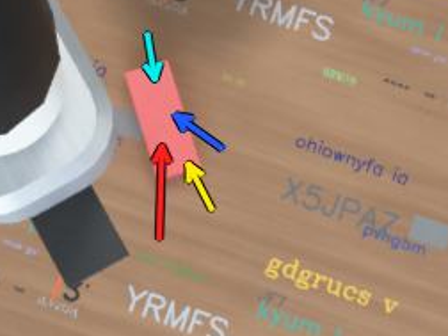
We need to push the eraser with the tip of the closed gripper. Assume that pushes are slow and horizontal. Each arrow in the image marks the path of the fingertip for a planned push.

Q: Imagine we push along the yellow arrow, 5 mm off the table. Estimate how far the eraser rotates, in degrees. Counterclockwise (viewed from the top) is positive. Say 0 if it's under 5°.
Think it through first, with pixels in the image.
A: The push goes from [211, 208] to [188, 164].
In the image, it goes mostly up.
The center of mass is at [162, 120].
The push's line passes through the center of mass.
Pushing up, through the center of mass, slides it with almost no turn.
Answer: 0
